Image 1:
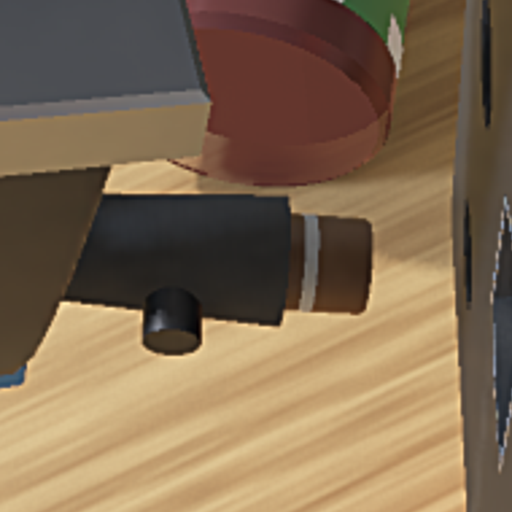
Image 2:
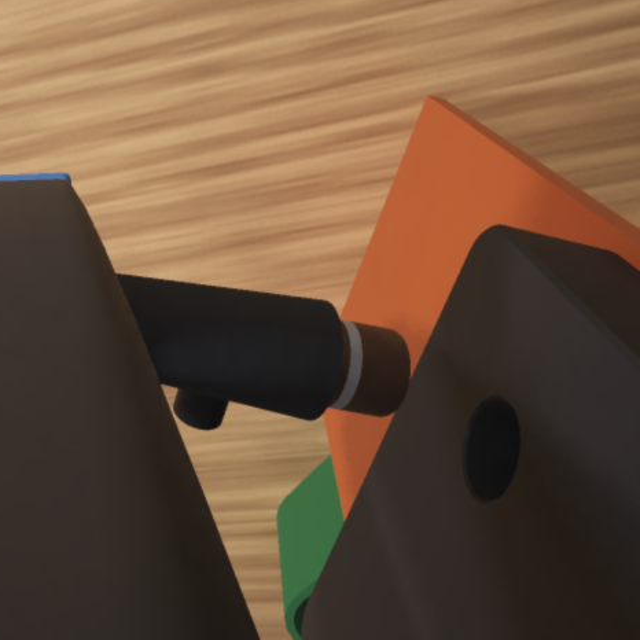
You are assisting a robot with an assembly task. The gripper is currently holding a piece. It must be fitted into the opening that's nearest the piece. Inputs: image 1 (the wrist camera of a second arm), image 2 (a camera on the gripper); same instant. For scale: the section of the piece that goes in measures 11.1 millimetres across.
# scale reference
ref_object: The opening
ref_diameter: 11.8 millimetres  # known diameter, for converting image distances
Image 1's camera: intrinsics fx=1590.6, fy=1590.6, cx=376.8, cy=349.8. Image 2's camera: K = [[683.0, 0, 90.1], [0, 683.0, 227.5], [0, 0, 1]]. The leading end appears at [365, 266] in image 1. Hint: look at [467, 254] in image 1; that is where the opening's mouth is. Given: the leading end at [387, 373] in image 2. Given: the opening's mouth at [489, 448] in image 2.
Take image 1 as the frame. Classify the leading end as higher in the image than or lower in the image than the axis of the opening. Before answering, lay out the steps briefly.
Leading end at [365, 266], opening at [467, 254]
Gap along the axis ≈ 11.3 mm
Pushed straight in, it lands at [463, 264]
Its miss has a component of 9.8 px toward the bottom of the picture
Scale that way ≈ 8.9 px/mm
Offset = 9.8 / 8.9 = 1.1 mm
So: lower
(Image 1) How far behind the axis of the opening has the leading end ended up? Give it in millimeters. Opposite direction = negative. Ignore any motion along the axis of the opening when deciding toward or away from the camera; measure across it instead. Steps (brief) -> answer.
Image 1: leading end at [365, 266], opening at [467, 254]
Image 2: leading end at [387, 373], opening at [489, 448]
Let g be the gap along the axis, d the offset away from image 1's camera, and s the offset downward in image 1
s ≈ 1.1 mm
In image 1 it looks 11.7 mm out along the axis: 1.0 g + 0.07 d = 11.7
In image 2 it looks -5.7 mm across the axis (down is positive): -0.87 d + 0.49 s = -5.7
Solving: g = 11.2 mm, d = 7.2 mm
So: +7.2
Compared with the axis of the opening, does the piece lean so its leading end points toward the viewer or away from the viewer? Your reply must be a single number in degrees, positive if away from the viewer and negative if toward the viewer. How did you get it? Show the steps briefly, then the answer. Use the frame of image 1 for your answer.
If it were straight, the piece would be seen about 90° from end-on
It's seen about 82° from end-on
Its rear end leans 90 - 82 = 8° toward the viewer, so its leading end points away from the viewer
So: +8
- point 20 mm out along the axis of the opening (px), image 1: [286, 259]
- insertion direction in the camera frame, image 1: [1.00, -0.03, 0.01]
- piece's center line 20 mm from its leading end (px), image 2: [234, 344]
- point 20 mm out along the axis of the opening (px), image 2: [318, 401]
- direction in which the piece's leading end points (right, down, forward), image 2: [0.98, 0.19, 0.06]
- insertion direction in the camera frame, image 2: [0.96, 0.25, -0.10]
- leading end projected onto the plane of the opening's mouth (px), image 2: [478, 397]
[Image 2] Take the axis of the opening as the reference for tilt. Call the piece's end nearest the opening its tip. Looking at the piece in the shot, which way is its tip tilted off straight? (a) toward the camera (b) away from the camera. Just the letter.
b
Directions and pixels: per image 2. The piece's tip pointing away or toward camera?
away
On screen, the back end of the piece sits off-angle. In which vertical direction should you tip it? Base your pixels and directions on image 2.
Up
